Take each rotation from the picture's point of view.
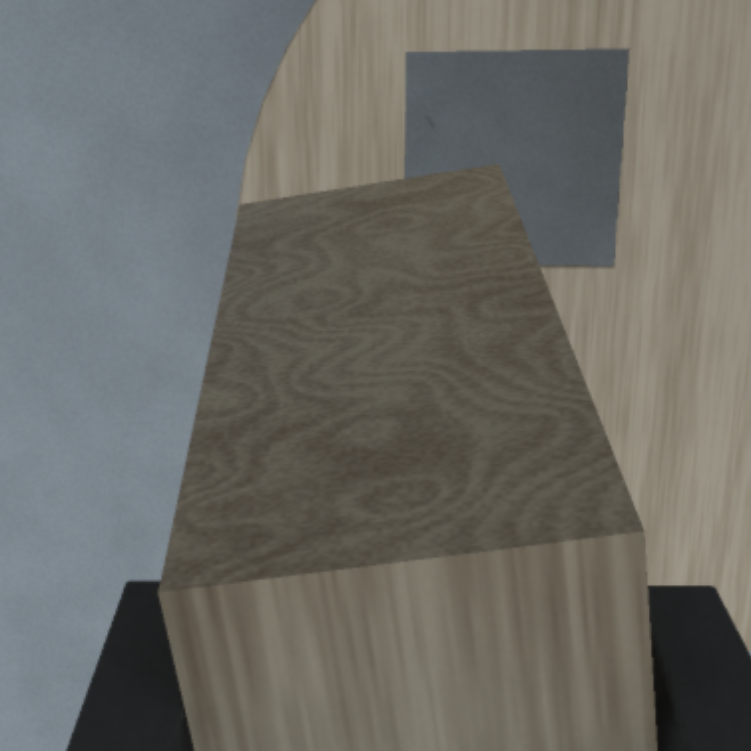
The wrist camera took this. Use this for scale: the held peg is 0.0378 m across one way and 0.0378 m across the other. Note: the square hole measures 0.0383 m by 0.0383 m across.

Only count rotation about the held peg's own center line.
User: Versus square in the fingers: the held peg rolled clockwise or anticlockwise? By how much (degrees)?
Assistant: anticlockwise, 9 deg

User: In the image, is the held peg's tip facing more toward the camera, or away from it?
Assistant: away

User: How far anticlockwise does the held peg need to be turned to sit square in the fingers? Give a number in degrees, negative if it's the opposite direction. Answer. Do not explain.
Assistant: -9
